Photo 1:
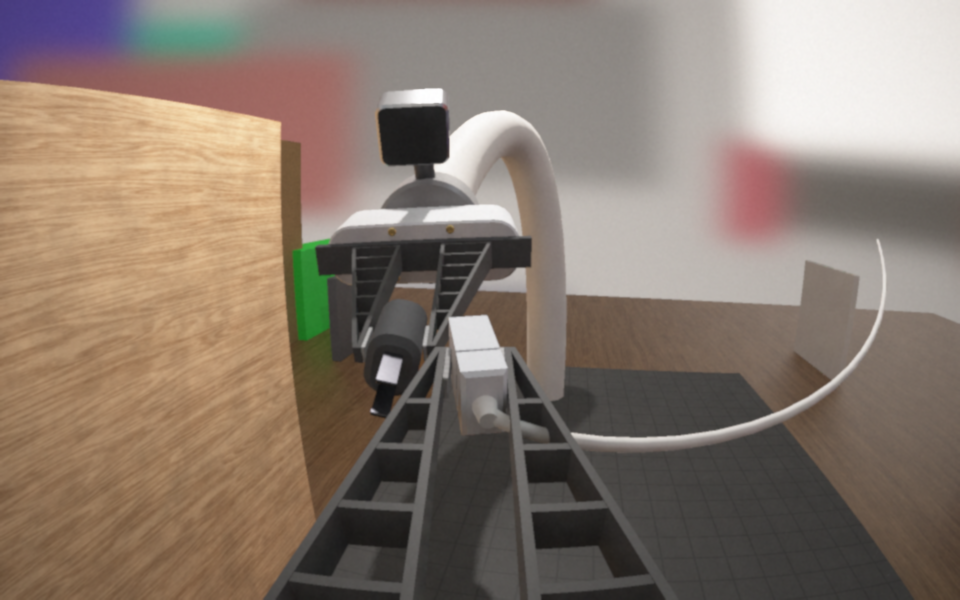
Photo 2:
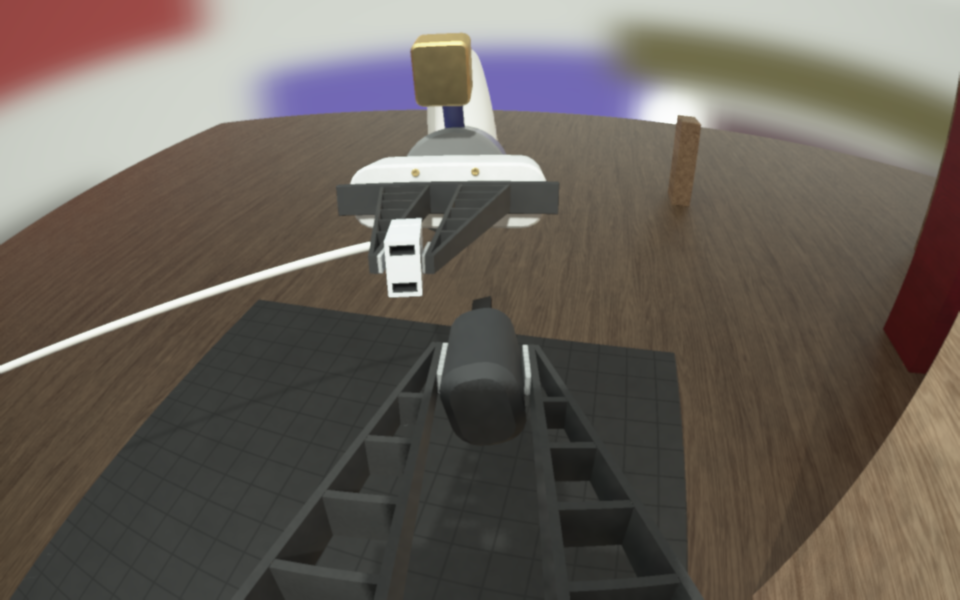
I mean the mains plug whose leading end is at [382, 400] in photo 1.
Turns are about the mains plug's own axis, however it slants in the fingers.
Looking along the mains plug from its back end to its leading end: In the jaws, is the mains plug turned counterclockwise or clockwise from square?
counterclockwise

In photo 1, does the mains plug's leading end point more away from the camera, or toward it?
toward
